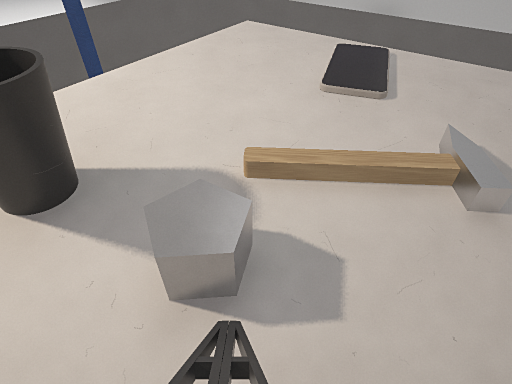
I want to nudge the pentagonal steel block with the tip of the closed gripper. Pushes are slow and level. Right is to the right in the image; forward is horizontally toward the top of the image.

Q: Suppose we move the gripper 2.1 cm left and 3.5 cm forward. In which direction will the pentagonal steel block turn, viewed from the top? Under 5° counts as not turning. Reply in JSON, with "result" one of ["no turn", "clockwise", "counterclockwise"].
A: {"result": "clockwise"}

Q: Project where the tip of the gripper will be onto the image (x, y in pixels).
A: (188, 252)
